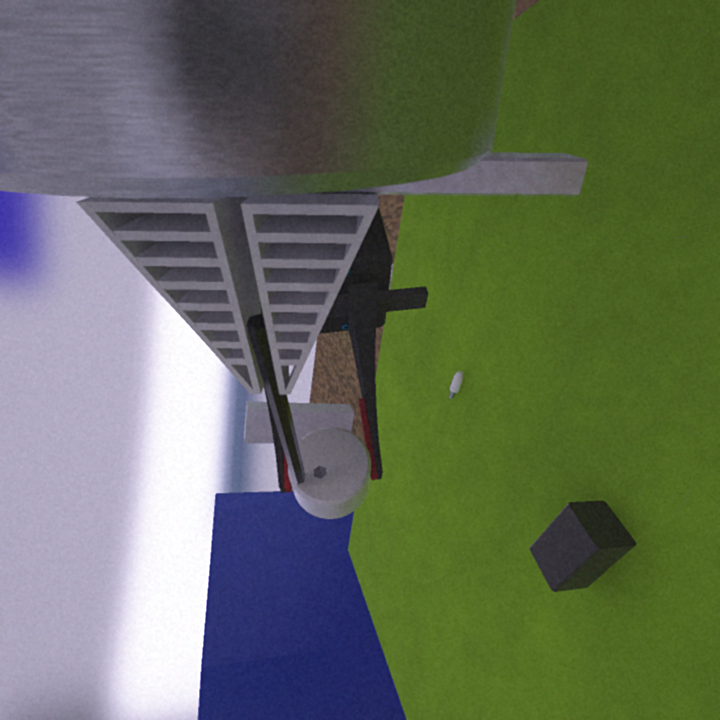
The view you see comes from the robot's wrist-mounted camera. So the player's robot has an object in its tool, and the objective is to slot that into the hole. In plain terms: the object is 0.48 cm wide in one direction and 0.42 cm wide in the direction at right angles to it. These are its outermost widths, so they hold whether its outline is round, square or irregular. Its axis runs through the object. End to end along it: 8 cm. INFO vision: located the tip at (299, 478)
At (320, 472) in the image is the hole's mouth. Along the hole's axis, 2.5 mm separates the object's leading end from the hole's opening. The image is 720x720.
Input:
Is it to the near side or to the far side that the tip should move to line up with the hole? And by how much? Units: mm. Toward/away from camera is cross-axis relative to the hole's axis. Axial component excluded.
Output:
Far side, 1 mm
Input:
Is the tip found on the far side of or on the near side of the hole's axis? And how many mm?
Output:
Near side, 1 mm
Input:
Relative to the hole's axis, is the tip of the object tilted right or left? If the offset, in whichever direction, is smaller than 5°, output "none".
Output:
none
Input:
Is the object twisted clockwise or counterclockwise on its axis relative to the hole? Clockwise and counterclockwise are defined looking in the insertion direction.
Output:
Clockwise
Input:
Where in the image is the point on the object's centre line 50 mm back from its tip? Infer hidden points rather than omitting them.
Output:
(278, 401)
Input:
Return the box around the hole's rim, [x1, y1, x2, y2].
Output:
[313, 465, 326, 478]
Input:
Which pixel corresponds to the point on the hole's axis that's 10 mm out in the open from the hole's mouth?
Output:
(318, 460)
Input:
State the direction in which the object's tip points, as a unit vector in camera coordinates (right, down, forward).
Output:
[-0.01, 0.62, 0.78]
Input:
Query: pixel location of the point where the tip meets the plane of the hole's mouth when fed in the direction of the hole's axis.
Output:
(300, 481)
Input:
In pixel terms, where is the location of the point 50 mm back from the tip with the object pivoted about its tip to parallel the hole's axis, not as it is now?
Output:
(278, 402)
